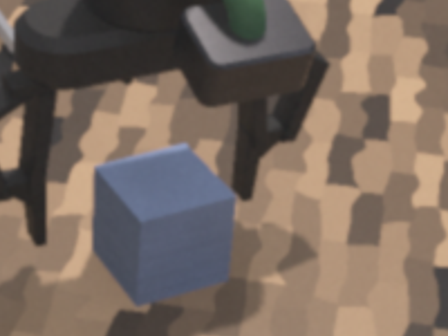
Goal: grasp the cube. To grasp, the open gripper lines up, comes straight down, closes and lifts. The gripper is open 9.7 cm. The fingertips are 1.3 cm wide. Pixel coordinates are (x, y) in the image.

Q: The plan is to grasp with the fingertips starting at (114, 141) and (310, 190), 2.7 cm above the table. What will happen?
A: The fingers miss it, and close on air.
